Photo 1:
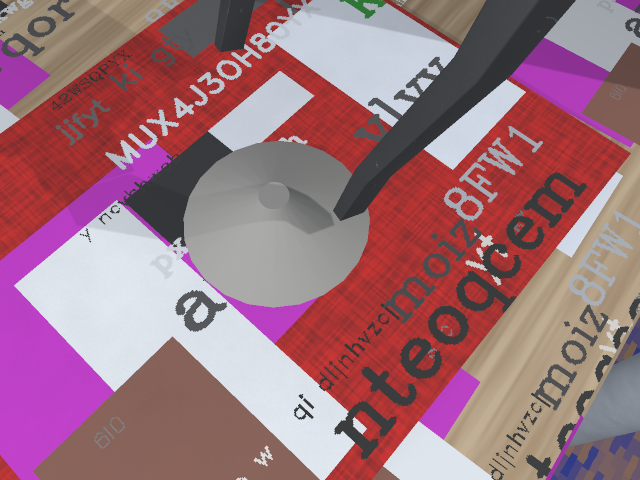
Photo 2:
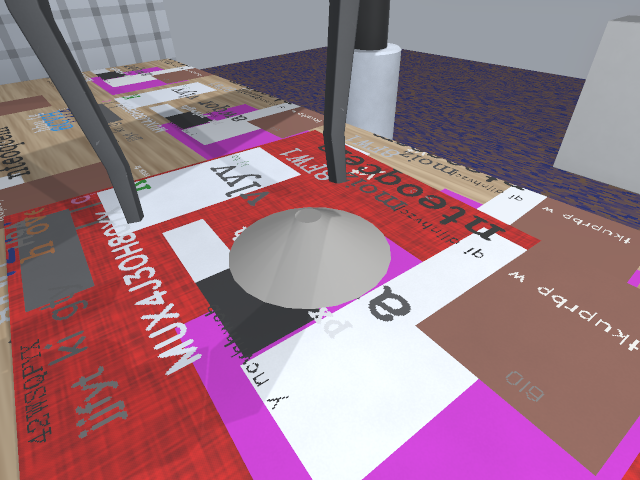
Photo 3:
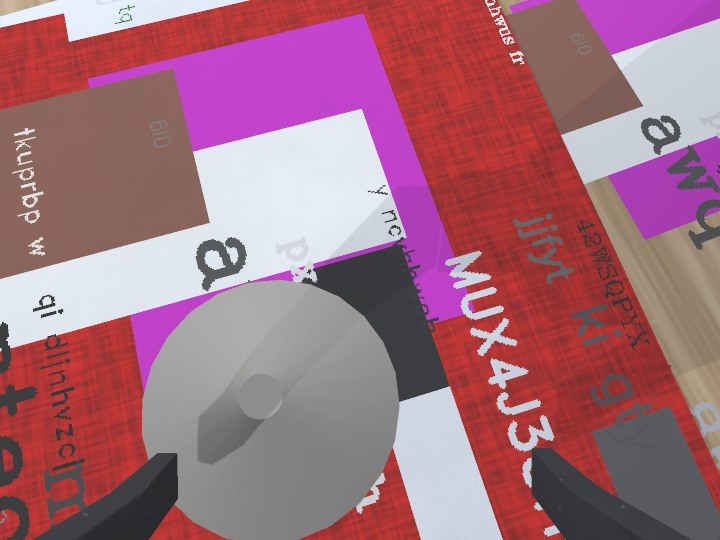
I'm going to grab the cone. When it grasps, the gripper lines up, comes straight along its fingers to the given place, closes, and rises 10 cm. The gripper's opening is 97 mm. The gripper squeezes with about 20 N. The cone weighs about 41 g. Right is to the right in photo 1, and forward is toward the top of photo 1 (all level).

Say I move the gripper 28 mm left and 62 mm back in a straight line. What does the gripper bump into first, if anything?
Nothing
